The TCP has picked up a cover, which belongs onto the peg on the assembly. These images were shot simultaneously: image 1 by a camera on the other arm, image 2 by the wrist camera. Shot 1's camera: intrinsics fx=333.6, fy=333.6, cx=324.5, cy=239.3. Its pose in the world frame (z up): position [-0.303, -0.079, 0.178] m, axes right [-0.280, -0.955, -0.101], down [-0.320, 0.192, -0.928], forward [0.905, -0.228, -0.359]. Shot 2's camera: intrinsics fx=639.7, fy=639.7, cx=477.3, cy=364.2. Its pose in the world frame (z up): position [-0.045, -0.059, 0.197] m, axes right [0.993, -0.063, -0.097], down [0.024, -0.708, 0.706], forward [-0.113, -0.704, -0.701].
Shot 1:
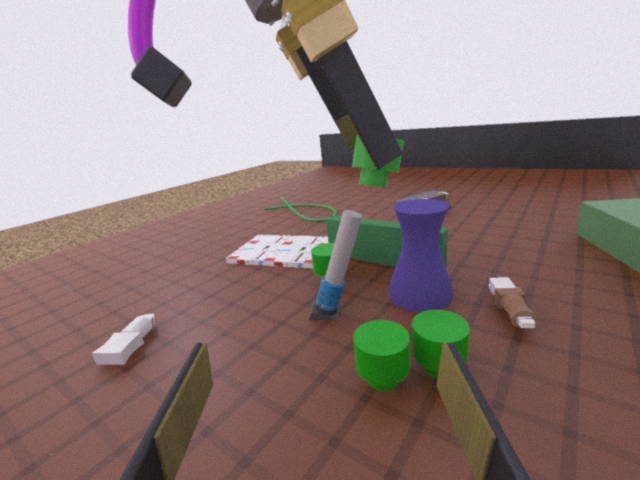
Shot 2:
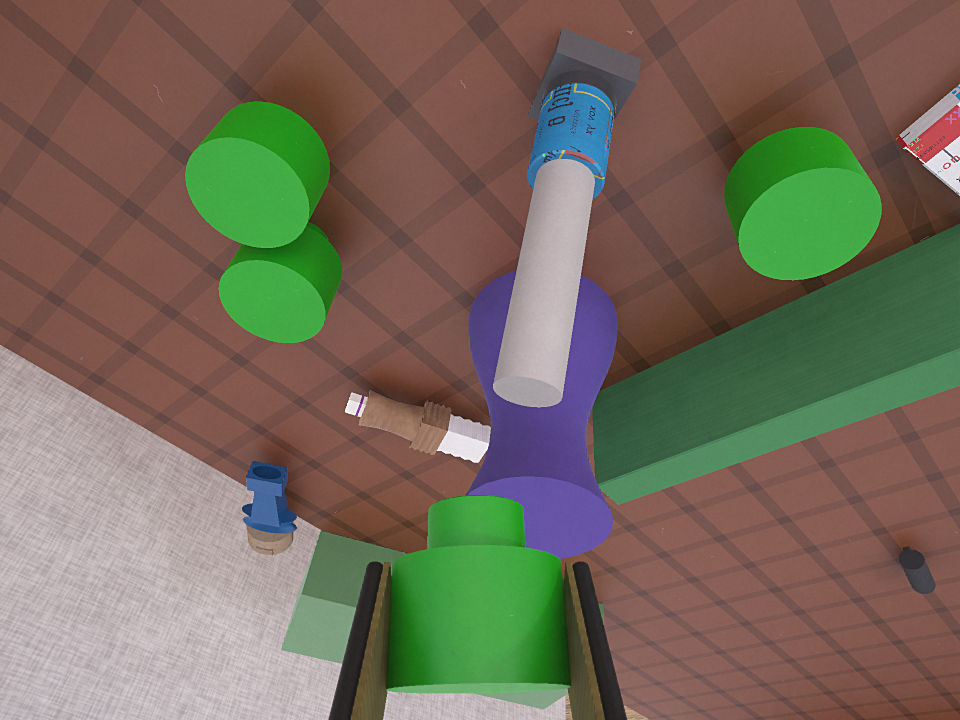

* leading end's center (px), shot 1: (372, 185)
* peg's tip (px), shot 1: (353, 213)
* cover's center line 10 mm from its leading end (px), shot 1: (374, 173)
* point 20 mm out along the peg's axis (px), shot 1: (359, 190)
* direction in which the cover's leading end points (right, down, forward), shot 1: [-0.13, 0.97, 0.20]
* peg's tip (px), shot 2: (527, 392)
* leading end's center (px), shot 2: (475, 509)
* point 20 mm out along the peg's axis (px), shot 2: (512, 474)
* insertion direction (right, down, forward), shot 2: [0.19, -0.88, 0.43]
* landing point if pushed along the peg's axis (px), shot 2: (498, 399)
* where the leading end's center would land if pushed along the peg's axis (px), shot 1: (362, 217)
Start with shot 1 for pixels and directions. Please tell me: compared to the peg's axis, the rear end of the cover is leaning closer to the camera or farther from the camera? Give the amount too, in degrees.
farther, 10°
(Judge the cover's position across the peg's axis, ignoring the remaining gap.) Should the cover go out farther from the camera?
Yes
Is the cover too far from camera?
No
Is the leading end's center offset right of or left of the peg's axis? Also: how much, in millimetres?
right, 9 mm
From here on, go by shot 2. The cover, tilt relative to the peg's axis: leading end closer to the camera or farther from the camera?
farther
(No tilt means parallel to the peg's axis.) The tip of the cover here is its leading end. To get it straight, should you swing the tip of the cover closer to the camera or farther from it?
closer
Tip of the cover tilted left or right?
Left
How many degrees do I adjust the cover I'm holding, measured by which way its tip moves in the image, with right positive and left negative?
12°
